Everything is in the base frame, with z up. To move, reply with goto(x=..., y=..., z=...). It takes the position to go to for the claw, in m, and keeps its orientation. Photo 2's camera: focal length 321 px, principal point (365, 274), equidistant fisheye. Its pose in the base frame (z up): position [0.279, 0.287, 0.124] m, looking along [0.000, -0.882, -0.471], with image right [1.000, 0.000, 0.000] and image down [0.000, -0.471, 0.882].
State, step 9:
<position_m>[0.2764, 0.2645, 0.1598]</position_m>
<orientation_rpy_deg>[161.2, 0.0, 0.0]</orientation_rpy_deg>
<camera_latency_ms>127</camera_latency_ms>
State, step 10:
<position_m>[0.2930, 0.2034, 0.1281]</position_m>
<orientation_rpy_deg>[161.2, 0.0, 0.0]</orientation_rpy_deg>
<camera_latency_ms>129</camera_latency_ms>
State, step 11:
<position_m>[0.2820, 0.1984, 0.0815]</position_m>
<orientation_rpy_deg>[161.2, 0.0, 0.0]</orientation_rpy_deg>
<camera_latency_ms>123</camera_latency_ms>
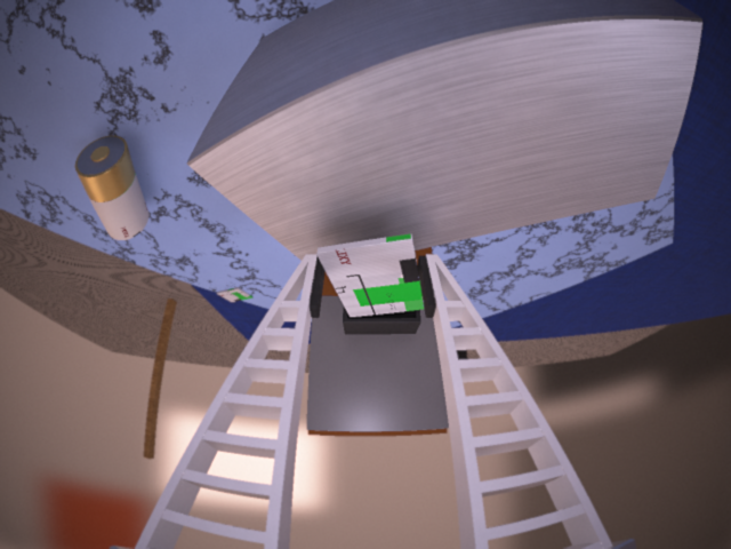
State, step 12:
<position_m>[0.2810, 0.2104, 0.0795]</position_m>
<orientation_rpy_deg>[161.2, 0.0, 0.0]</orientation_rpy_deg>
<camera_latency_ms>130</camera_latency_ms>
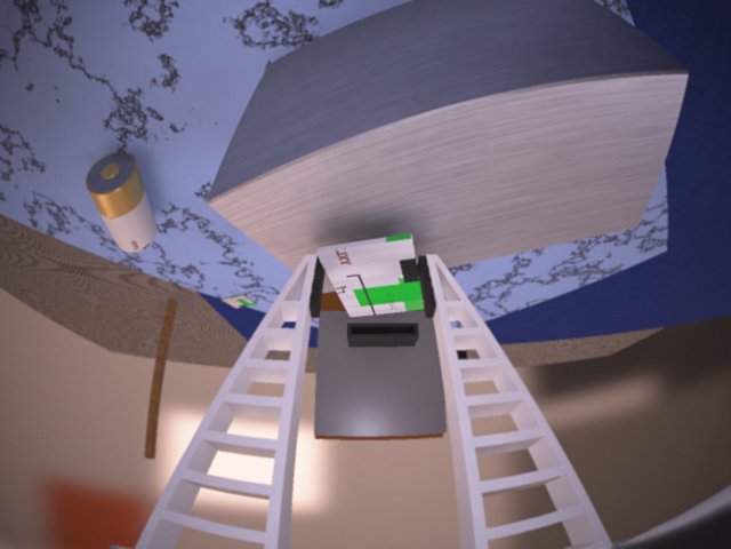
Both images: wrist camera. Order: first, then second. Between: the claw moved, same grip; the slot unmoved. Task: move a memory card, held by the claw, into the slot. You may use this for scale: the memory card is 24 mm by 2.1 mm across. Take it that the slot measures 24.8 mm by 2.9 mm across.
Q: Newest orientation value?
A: [161.2, 0.0, 0.0]

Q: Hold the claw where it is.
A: goto(x=0.2810, y=0.2104, z=0.0795)

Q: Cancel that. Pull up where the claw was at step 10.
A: [0.2930, 0.2034, 0.1281]
